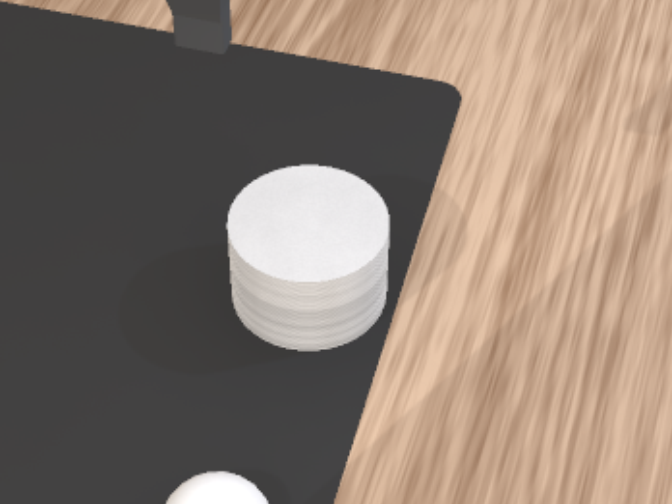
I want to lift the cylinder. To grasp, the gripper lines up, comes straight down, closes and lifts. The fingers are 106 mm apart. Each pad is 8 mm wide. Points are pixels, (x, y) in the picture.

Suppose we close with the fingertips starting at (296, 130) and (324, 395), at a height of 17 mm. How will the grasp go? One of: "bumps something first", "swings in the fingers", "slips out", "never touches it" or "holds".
holds
